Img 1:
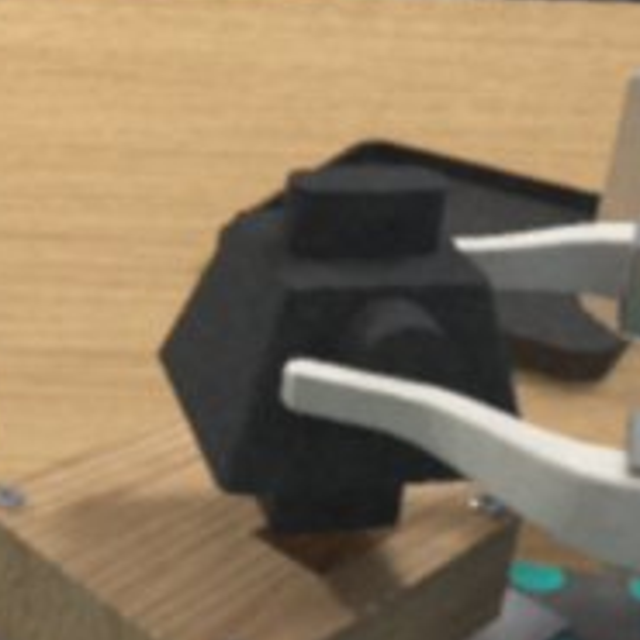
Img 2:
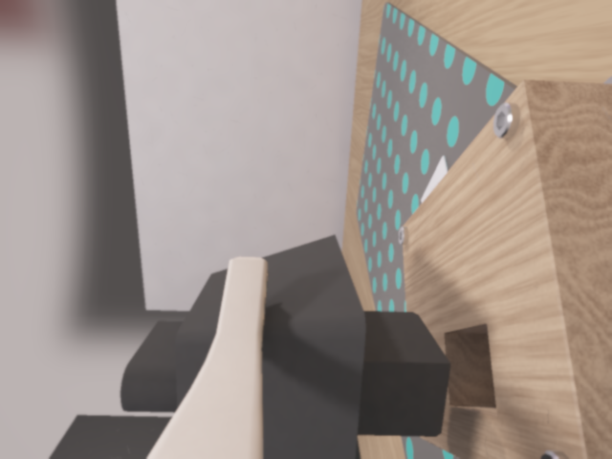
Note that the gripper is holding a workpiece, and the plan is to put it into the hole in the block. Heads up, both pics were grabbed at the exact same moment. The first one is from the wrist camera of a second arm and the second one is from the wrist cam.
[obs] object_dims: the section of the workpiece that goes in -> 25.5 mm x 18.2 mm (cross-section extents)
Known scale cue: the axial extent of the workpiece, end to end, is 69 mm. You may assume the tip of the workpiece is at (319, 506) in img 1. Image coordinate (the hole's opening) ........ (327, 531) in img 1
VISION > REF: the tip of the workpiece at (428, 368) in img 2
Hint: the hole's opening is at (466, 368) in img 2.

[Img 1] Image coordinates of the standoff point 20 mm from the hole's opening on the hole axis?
(340, 445)
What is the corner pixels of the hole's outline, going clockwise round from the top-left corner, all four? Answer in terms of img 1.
(248, 532), (332, 488), (404, 529), (321, 578)
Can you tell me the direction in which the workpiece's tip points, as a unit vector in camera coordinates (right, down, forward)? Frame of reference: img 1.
[-0.06, 0.90, 0.43]
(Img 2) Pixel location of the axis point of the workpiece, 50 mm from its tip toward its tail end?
(222, 363)
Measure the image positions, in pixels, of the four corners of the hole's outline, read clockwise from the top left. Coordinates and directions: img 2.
(443, 332), (487, 323), (497, 417), (449, 406)
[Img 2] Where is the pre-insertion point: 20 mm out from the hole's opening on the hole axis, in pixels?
(382, 366)
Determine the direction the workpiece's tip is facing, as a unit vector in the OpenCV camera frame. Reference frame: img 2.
[1.00, 0.04, 0.03]
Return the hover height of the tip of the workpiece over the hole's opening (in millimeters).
7.7 mm
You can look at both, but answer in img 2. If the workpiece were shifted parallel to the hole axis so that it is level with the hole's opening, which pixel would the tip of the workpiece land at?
(460, 369)
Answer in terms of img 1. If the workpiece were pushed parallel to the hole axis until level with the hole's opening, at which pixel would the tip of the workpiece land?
(314, 538)
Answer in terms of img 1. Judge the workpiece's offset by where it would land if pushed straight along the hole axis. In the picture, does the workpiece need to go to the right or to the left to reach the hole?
It needs to go to the right.
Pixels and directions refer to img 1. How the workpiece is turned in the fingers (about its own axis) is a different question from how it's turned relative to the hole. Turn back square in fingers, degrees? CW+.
+30°
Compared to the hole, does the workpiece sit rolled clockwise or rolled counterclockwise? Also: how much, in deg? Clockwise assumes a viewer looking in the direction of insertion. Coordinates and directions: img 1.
clockwise, 32°
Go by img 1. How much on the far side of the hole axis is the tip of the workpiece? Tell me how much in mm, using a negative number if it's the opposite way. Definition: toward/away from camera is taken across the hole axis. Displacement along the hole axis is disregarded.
-3.3
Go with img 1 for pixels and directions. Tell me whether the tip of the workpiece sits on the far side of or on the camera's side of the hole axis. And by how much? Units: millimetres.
camera's side, 3.3 mm
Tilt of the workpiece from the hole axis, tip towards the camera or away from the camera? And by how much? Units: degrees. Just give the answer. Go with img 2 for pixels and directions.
0°
